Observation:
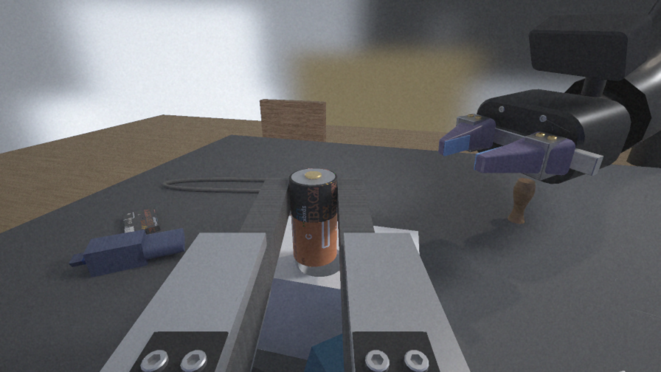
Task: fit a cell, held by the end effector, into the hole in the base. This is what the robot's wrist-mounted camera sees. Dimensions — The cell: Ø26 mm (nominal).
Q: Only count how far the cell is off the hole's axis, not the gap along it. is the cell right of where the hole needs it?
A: no
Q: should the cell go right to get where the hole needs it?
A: yes
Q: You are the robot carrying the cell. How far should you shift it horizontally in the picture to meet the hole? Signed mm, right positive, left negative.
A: +3.0 mm
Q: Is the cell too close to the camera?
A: Yes.
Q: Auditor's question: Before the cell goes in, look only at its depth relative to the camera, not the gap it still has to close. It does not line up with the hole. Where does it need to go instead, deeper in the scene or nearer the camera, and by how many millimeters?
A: Deeper in the scene, 1.8 mm
